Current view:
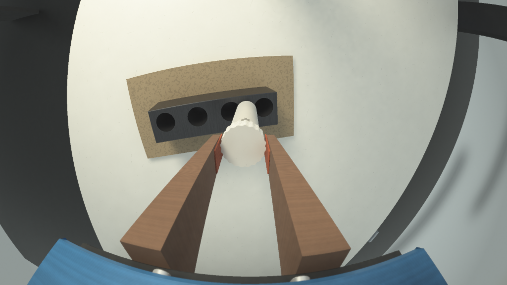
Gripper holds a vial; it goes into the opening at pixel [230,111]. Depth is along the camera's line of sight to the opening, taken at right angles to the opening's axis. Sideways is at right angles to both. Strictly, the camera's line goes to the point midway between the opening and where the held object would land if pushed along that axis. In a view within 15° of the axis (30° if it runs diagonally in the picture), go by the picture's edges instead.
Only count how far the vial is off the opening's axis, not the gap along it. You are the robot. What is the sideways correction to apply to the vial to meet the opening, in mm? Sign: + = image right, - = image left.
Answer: -20 mm
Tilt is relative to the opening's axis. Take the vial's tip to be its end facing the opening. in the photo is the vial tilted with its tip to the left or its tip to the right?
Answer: right
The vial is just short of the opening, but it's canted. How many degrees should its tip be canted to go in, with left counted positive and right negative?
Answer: +9°
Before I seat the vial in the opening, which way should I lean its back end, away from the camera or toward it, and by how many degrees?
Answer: Away from the camera, by 7 degrees.
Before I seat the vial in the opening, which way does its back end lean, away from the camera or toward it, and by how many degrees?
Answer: Toward the camera, by 7 degrees.
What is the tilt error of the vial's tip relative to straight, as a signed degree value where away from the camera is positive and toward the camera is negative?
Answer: +7°
